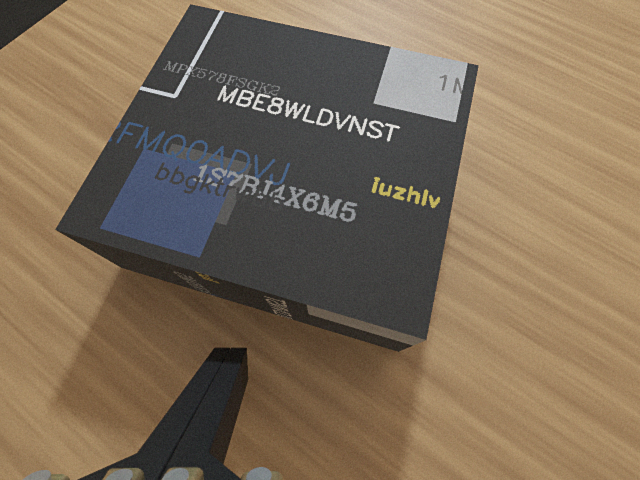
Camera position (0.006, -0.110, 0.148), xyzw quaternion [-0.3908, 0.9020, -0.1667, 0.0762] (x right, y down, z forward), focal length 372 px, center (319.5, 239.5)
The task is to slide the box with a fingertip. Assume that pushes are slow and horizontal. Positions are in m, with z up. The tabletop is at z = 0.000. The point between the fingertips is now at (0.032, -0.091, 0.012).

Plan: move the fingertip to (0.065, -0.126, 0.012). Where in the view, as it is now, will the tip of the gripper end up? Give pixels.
(250, 237)

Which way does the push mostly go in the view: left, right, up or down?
up

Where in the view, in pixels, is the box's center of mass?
(290, 171)

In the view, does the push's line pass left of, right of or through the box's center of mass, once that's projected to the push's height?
Left of it

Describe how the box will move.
It slides, and turns clockwise by about 5° (seen from above).

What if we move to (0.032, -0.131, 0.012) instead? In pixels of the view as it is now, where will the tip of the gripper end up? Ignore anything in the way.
(315, 287)

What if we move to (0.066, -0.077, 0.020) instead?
(132, 317)
